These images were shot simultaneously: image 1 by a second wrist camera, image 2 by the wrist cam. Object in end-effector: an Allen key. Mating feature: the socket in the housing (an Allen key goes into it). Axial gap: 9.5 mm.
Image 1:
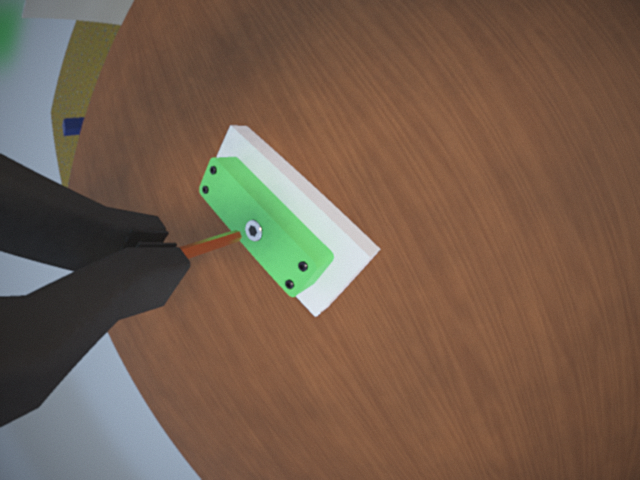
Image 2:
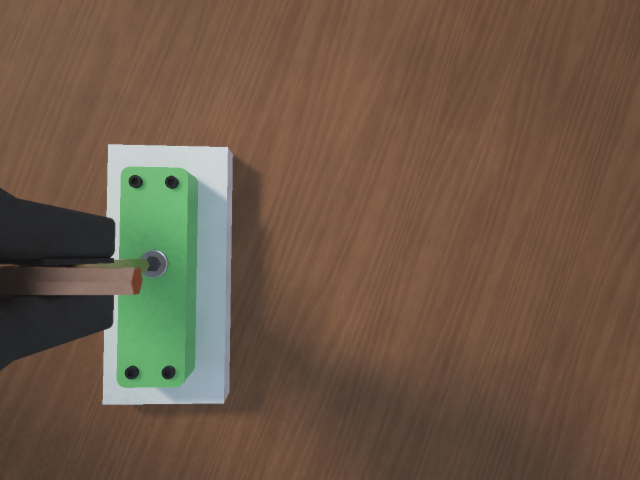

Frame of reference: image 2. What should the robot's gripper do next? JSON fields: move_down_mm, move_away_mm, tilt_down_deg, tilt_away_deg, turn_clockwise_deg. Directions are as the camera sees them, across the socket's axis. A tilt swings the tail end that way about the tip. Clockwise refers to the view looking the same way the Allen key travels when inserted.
{"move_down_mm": 0.0, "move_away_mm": -0.2, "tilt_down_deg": 0, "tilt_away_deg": 0, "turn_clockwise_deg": 0}
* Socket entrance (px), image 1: (252, 231)
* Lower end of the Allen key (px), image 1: (238, 235)
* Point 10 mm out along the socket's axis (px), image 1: (237, 235)
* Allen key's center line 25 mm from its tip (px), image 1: (192, 250)
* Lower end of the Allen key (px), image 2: (142, 265)
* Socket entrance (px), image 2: (152, 264)
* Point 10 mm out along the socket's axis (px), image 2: (142, 265)
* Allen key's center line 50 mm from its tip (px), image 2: (54, 274)
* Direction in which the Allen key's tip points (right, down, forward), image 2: [-0.05, 0.02, 1.00]
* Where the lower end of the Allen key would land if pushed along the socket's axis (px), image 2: (152, 264)
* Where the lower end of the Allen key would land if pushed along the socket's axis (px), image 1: (252, 230)

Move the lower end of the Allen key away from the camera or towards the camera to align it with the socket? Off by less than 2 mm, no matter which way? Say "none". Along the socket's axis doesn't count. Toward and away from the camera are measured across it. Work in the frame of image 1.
none
